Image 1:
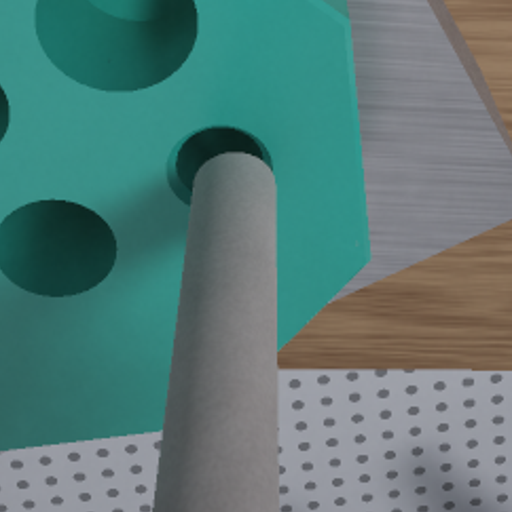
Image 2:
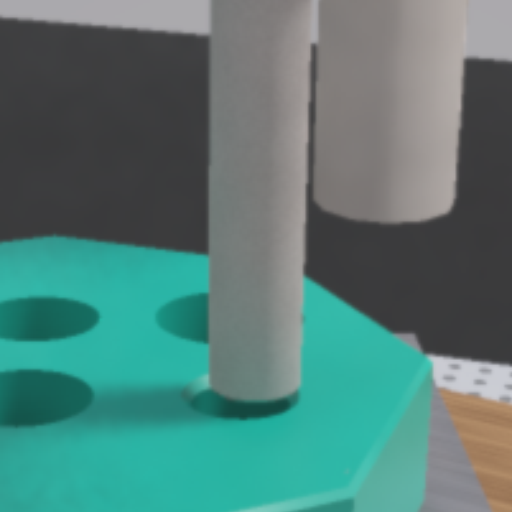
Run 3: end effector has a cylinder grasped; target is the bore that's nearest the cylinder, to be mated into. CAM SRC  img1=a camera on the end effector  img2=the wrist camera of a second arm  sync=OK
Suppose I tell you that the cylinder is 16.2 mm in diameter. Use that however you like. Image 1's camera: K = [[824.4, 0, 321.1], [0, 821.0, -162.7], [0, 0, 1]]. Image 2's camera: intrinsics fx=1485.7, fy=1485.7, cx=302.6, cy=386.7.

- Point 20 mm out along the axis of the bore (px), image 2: (242, 289)
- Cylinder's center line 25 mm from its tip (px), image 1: (228, 286)
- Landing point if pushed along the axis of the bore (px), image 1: (235, 174)
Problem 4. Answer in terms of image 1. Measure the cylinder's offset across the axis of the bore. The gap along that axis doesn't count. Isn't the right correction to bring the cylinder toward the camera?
Yes
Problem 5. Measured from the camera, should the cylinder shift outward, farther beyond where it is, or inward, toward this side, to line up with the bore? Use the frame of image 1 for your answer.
Inward
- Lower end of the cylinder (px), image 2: (254, 385)
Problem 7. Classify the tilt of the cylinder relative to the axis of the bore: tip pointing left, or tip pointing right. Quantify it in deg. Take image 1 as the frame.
0°
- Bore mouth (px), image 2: (240, 394)
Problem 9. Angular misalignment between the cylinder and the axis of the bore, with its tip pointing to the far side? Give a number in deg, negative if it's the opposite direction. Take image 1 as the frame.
0
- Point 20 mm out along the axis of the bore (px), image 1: (213, 246)
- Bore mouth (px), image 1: (219, 170)
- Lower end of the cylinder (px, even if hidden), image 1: (234, 183)
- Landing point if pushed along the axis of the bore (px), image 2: (254, 400)
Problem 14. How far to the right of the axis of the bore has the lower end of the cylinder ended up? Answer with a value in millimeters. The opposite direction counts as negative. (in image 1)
3.2
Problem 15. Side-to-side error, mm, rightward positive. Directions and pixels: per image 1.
3.2 mm
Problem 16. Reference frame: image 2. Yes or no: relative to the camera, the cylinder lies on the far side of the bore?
No
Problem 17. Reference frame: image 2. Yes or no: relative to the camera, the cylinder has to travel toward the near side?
No
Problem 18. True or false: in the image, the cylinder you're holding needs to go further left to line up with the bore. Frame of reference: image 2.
True
